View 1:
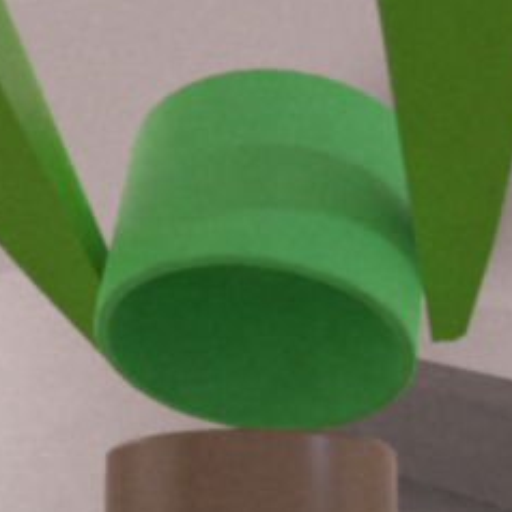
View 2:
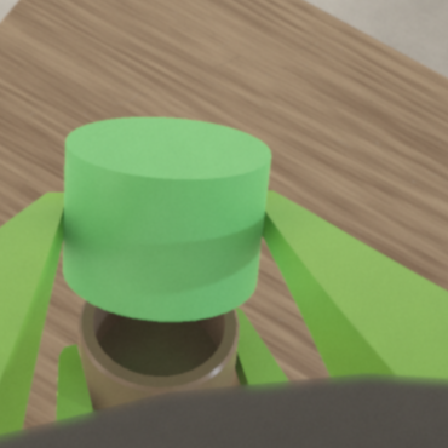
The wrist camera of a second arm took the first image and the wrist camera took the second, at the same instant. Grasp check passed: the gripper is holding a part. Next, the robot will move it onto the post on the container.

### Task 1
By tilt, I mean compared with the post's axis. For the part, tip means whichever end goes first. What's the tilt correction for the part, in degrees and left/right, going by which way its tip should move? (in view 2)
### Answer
2° right
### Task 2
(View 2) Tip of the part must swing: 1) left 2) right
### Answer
2
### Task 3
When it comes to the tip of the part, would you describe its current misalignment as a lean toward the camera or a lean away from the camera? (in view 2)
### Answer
Toward
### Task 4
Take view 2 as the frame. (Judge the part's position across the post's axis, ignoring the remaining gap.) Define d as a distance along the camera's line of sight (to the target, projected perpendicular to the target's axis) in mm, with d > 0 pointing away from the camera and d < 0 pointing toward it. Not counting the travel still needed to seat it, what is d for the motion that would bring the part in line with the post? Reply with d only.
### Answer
-2
